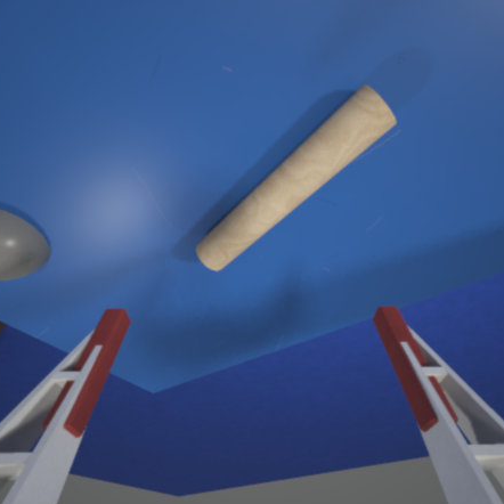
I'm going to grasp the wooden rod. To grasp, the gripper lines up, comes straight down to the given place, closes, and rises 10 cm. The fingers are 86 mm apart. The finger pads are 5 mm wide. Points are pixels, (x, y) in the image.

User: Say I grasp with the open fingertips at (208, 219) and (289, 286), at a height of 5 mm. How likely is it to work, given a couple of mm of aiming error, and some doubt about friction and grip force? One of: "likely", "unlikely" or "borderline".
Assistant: likely
